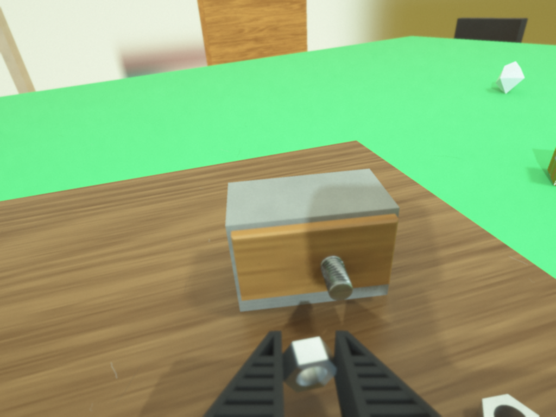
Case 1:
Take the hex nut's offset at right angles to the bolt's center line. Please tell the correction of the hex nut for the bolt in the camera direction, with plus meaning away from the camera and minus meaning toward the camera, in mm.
-0.8 mm

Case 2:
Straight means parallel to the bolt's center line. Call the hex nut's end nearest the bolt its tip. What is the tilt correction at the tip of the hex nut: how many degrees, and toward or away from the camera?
4° away from the camera

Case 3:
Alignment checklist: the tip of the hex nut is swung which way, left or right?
left

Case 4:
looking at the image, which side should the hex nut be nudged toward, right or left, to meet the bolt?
right
